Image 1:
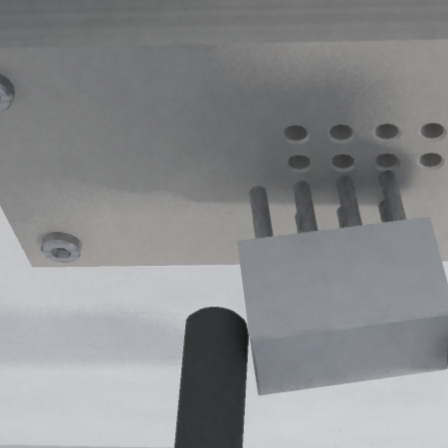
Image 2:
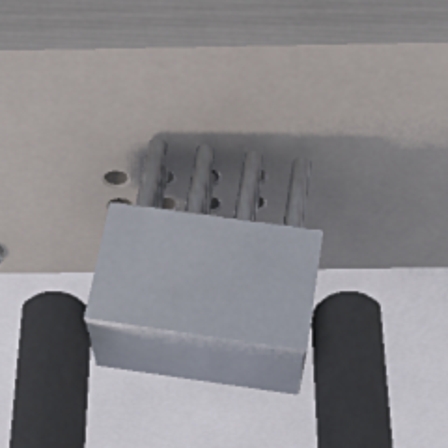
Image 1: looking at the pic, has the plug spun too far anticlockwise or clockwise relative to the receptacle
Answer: clockwise

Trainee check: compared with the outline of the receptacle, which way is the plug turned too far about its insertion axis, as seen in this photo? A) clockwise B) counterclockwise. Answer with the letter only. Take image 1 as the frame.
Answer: A

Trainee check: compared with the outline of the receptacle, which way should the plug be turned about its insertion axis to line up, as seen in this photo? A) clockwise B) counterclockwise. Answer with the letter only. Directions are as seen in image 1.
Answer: B

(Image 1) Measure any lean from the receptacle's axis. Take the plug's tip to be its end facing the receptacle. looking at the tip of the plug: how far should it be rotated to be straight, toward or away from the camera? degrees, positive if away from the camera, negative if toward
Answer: -5.1°

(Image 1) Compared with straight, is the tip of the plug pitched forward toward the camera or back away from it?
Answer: The tip is pitched back away from the camera.

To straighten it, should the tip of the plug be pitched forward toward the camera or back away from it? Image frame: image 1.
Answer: The tip should be pitched forward toward the camera.

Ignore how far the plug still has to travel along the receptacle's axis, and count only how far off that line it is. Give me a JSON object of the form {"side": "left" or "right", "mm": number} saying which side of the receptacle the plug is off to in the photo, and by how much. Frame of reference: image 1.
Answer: {"side": "left", "mm": 4.7}

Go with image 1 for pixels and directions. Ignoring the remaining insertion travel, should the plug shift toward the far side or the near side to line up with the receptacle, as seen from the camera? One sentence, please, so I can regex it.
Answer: It should shift toward the near side.

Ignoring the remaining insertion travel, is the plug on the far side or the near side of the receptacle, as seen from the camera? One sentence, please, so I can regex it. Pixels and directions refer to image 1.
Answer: It is on the far side.

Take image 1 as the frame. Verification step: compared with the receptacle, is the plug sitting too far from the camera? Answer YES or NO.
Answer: YES

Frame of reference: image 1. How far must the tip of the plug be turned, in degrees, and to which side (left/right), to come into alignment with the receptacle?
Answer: 9.0 degrees, right
